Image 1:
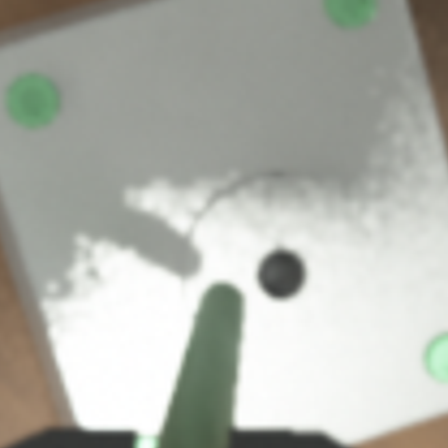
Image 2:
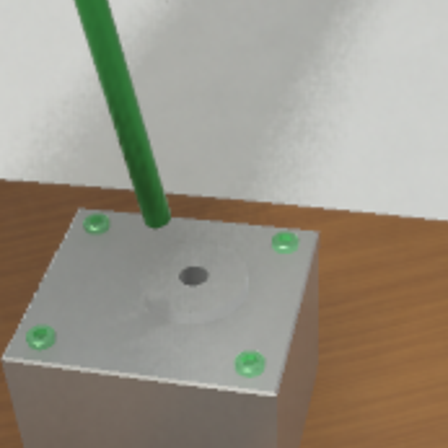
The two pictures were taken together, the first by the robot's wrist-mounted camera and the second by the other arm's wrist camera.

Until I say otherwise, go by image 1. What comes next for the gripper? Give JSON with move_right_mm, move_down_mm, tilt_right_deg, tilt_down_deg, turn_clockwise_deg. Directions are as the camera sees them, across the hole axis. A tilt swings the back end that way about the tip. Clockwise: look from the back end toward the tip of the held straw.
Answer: {"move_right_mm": 9.1, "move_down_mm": -0.1, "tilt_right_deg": 11, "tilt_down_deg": 1, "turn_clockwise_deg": 0}
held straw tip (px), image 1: (222, 305)
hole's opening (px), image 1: (281, 274)
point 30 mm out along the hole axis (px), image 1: (351, 317)
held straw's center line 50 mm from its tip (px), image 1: (205, 388)
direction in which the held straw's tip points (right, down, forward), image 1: [-0.02, -0.21, 0.98]
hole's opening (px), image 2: (193, 276)
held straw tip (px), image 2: (157, 218)
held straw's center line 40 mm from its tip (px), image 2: (96, 19)
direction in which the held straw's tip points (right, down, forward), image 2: [0.19, 0.62, 0.76]
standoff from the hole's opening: 19 mm
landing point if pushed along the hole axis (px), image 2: (167, 307)
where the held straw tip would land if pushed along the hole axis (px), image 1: (188, 278)
